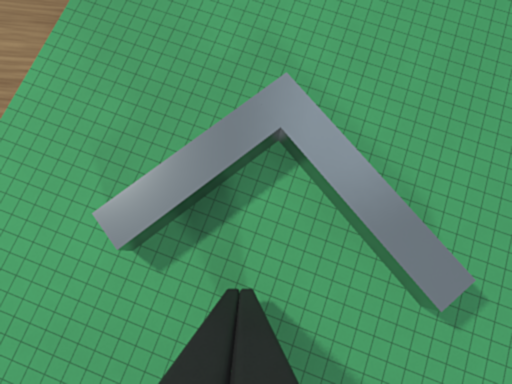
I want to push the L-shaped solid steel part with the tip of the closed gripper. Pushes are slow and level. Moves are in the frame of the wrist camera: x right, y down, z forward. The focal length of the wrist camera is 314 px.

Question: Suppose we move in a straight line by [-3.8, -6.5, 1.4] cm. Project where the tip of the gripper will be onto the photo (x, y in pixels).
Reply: [162, 159]

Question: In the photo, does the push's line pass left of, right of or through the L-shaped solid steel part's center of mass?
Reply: Left of it

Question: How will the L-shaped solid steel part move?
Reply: It slides, and turns clockwise by about 25° (seen from above).
